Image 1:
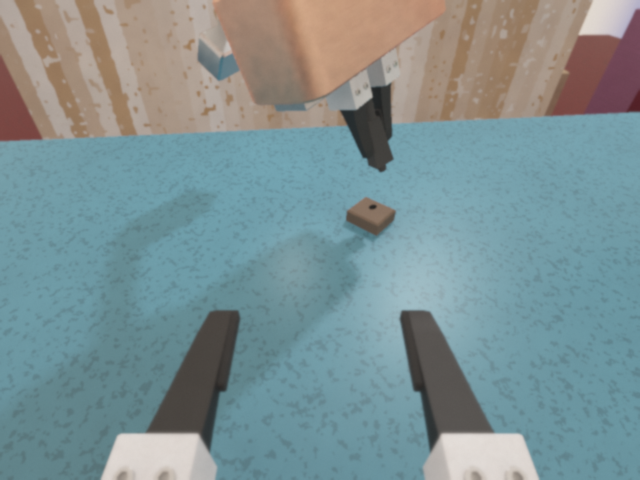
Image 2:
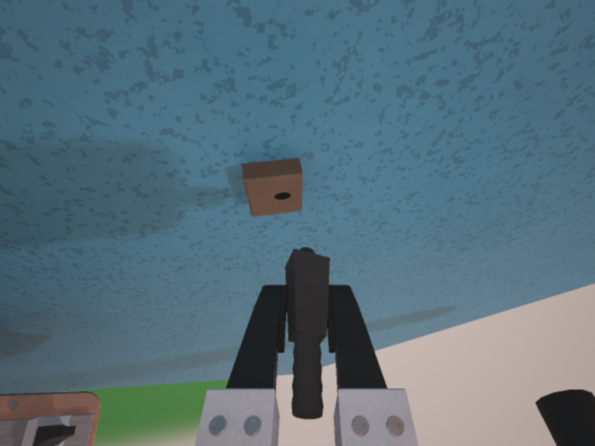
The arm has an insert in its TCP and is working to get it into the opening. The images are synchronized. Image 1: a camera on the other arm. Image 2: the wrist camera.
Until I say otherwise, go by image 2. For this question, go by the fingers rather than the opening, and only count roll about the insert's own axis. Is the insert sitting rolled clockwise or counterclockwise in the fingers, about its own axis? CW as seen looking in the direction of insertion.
Clockwise

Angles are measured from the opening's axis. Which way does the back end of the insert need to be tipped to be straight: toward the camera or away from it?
The back end needs to be tipped away from the camera.

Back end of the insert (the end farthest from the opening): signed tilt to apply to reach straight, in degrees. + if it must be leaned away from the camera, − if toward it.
18.2°

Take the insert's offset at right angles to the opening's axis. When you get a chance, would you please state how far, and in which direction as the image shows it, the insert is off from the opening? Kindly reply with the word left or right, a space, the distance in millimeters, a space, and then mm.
right 6 mm

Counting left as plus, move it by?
6 mm

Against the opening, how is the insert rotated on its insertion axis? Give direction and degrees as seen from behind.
Clockwise 20.0°

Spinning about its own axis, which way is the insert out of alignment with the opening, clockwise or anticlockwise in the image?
It's out clockwise.

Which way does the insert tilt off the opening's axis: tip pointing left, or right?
Right
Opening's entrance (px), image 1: (372, 206)
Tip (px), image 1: (382, 170)
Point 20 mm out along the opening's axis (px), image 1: (376, 184)
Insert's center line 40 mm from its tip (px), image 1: (369, 117)
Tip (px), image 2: (307, 250)
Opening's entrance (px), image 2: (282, 196)
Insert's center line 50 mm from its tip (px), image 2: (307, 376)
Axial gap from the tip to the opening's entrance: 28 mm
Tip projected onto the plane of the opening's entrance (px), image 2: (296, 195)
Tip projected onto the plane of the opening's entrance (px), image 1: (377, 203)

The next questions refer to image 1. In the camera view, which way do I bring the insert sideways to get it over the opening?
To the left
